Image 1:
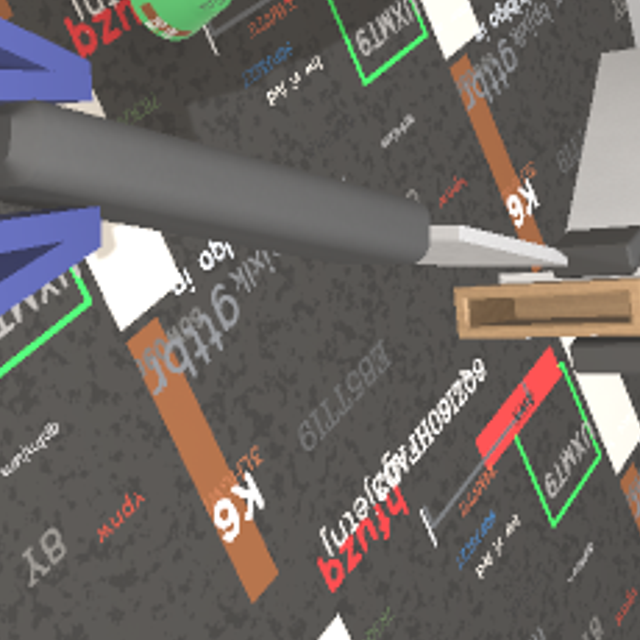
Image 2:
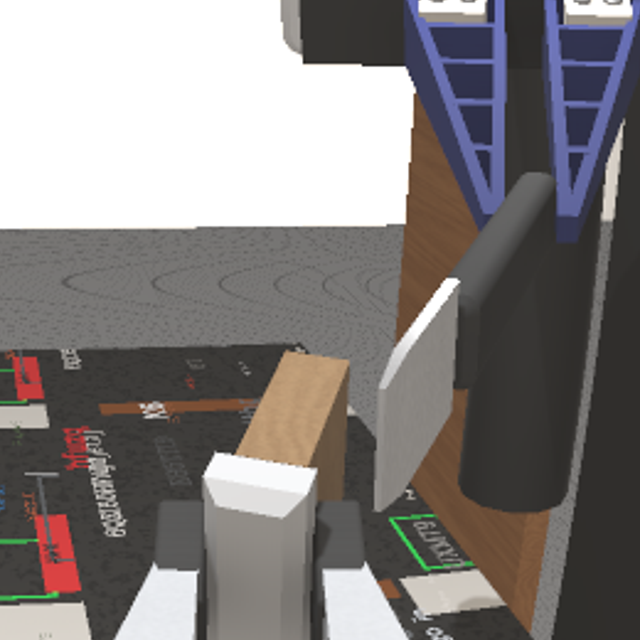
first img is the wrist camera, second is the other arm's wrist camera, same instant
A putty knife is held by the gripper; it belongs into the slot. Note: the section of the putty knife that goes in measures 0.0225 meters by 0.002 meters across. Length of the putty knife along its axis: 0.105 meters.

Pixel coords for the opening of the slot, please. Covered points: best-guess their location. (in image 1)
[544, 310]
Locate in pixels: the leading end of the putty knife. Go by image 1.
[509, 262]
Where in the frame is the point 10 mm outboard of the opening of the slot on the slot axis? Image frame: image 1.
[521, 314]
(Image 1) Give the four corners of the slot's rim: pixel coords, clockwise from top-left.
[466, 299], [626, 292], [629, 322], [468, 326]
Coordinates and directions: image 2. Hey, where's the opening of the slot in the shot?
[314, 449]
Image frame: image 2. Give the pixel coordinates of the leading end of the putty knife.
[379, 451]
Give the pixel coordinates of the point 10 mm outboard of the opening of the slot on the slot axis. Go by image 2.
[331, 405]
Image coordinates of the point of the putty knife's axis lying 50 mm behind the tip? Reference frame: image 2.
[474, 309]
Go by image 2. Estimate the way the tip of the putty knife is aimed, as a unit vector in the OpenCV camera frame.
[-0.41, 0.26, -0.87]
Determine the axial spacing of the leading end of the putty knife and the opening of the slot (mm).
5 mm
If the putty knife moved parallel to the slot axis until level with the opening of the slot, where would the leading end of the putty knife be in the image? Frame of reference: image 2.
[371, 475]
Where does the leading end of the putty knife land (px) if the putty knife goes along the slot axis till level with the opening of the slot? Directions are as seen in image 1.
[521, 261]
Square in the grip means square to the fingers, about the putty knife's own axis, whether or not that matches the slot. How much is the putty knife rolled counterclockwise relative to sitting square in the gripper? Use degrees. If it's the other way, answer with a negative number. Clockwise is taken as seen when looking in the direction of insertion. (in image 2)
+1
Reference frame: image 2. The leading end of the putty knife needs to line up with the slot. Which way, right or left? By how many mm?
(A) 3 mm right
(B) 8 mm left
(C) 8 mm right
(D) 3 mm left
B
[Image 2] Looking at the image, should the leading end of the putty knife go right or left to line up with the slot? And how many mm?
Left, 8 mm
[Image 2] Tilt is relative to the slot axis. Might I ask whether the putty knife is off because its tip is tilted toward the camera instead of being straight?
Yes
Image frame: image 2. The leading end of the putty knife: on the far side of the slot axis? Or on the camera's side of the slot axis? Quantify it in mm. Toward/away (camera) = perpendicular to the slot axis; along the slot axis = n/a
Far side, 1 mm
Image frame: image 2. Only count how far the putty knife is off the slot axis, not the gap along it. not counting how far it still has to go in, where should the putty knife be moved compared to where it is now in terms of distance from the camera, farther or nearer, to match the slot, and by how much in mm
nearer, 1 mm
